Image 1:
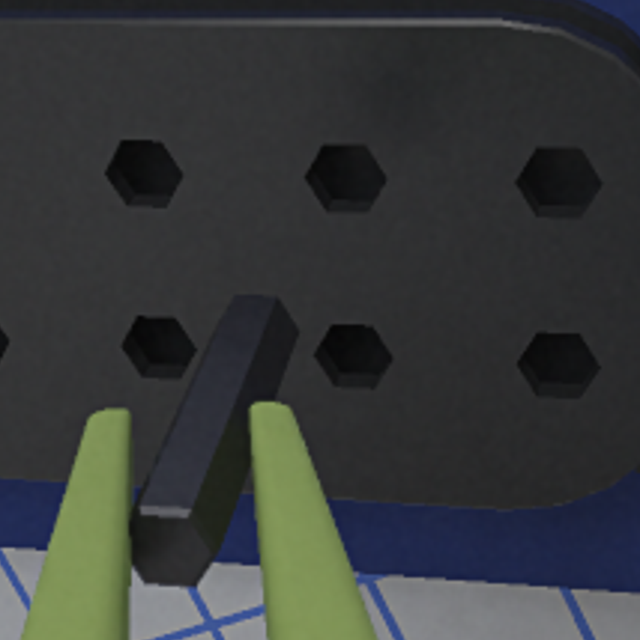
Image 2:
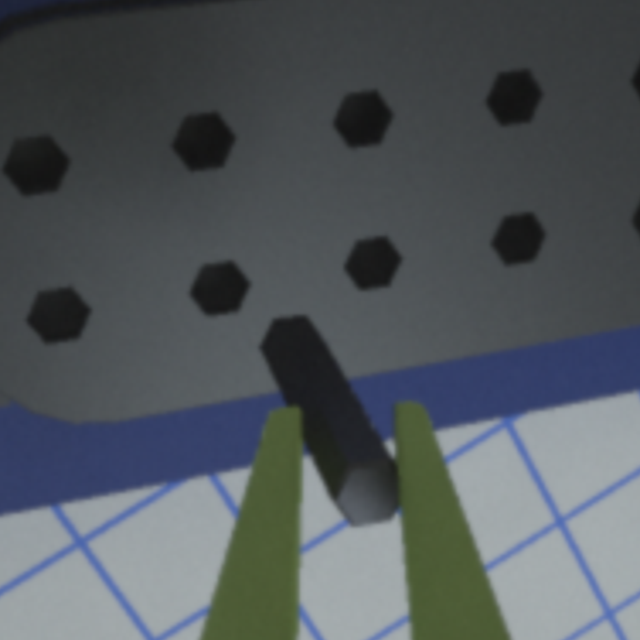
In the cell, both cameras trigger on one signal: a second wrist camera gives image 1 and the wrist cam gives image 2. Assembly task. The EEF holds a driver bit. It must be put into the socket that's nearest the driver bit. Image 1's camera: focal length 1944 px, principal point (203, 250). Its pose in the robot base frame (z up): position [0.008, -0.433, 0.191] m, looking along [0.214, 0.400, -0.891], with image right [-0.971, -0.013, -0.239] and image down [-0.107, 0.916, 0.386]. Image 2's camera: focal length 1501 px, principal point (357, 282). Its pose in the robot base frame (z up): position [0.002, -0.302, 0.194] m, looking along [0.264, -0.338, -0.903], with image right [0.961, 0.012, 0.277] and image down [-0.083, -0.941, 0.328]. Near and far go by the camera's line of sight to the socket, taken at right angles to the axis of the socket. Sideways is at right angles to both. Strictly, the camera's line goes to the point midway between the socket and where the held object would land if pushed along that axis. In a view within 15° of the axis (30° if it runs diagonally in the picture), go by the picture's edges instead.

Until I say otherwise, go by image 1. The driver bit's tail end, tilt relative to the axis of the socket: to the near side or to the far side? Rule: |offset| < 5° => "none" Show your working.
Tip at (258, 326)
30 mm back along its center line: (182, 510)
If it were straight, that would be at (165, 509)
The difference has a component of 7.0 px to the near side
At about 12.07 px/mm, that's 7.0 / 12.07 = 0.6 mm
Its tail end leans asin(0.6 / 30) = 1° that way, so its tip points to the far side
=> none
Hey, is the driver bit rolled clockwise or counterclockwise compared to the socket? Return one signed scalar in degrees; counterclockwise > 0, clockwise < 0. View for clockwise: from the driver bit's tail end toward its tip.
-2
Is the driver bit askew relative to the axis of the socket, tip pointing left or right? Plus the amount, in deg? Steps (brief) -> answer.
Tip at (258, 326)
30 mm back along its center line: (182, 510)
If it were straight, that would be at (165, 509)
The difference has a component of 16.4 px right
At about 14.52 px/mm, that's 16.4 / 14.52 = 1.1 mm
Its tail end leans asin(1.1 / 30) = 2° that way, so its tip points left
=> Left, 2°
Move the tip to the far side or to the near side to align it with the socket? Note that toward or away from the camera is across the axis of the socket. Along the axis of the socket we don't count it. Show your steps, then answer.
Image 1: tip at (258, 326), socket at (345, 178)
Image 2: tip at (290, 341), socket at (220, 288)
Let g be the gap along the axis, d the offset away from image 1's camera, and s the offset to the right in image 1
s ≈ -1.0 mm
In image 1 it looks 14.2 mm out along the axis: 0.39 g + 0.92 d + 0.01 s = 14.2
In image 2 it looks 8.6 mm out along the axis: 0.38 g - 0.6 d - 0.7 s = 8.6
Solving: g = 27.1 mm, d = 4.0 mm
=> Near side
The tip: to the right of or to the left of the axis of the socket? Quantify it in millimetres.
Left, 1.0 mm
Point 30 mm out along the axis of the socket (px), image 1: (280, 309)
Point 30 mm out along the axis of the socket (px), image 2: (275, 383)
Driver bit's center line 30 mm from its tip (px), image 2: (357, 467)
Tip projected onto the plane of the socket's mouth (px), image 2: (239, 261)
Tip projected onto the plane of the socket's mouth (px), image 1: (318, 208)
